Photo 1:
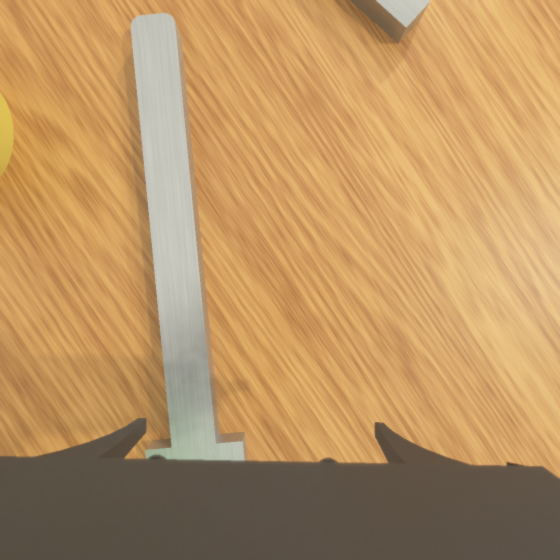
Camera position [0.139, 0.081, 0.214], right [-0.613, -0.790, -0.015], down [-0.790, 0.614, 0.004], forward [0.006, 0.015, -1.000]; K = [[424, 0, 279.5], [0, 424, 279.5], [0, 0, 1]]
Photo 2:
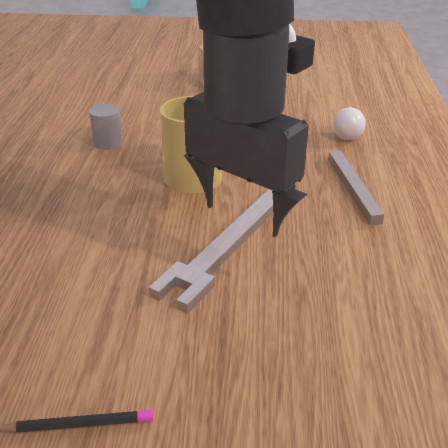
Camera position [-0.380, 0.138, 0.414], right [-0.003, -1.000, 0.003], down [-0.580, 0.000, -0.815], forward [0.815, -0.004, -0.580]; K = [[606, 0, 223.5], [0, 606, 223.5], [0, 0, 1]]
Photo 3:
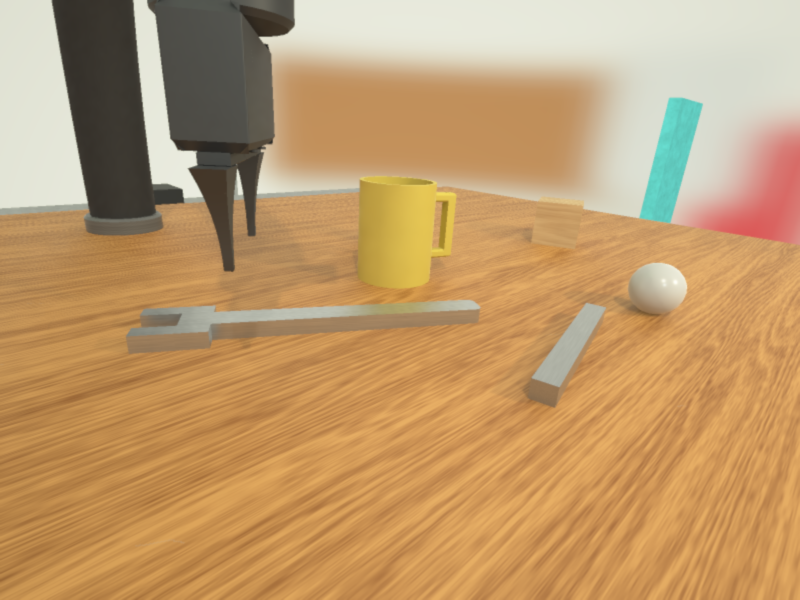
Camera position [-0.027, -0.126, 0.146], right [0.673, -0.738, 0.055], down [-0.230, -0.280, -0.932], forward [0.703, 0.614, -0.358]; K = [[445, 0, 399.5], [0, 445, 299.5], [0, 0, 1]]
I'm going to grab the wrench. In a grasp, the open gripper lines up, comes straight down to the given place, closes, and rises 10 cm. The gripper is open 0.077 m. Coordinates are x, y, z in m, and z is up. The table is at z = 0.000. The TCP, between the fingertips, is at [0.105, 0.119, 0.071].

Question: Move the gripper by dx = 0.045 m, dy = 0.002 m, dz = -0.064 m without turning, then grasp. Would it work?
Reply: Yes.

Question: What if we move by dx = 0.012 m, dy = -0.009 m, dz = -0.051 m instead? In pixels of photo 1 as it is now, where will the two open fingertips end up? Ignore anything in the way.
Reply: [181, 353] and [350, 355]

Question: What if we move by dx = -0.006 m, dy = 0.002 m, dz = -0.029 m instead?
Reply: [174, 415] and [364, 419]
